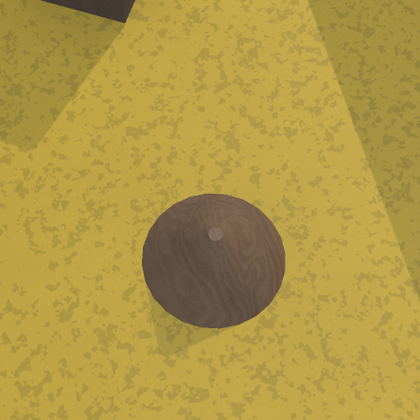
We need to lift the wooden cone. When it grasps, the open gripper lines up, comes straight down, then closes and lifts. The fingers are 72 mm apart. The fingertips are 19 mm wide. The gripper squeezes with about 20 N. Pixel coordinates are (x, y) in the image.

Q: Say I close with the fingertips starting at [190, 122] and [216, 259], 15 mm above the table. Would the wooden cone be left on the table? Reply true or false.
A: true
